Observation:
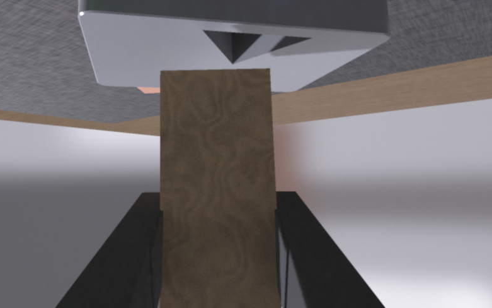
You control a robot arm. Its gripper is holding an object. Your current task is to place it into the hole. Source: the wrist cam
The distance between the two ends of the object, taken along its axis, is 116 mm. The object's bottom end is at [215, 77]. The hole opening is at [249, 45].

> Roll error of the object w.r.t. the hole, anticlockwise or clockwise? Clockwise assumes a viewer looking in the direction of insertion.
anticlockwise
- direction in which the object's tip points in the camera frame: [-0.02, -0.99, 0.17]
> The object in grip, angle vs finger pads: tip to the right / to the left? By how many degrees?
left, 1 degree
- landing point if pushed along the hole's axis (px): [214, 43]
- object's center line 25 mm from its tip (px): [217, 161]
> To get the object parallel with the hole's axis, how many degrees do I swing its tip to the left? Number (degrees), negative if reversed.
0
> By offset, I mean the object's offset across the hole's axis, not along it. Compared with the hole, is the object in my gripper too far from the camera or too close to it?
It's too close to the camera.
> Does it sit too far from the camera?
No.
